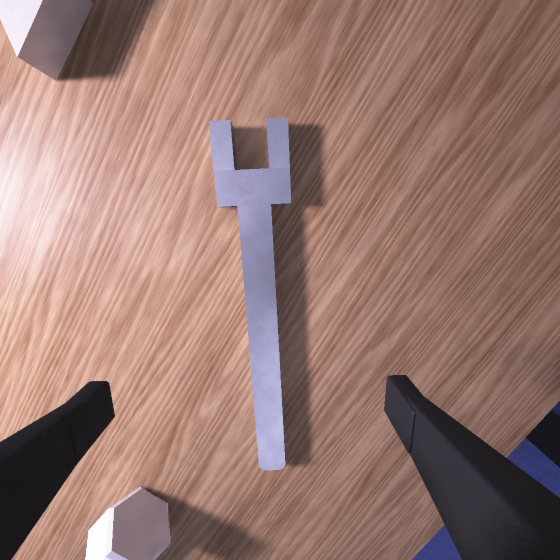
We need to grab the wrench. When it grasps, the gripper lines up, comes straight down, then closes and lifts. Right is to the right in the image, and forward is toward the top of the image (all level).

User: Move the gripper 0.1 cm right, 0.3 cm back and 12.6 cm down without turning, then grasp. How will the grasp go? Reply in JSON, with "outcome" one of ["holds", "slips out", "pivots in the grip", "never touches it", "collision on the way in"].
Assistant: {"outcome": "holds"}

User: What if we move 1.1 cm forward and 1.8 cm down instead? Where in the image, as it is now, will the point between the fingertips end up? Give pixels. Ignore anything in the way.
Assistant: (253, 347)
